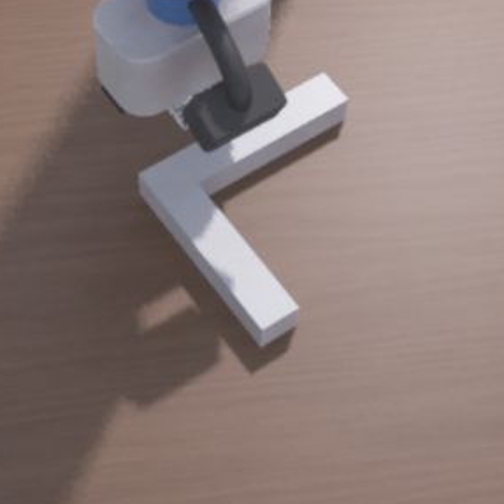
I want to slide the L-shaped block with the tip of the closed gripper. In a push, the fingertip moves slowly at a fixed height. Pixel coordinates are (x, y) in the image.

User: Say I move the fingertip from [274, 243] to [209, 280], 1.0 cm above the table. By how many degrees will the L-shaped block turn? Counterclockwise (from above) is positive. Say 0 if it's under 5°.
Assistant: -18
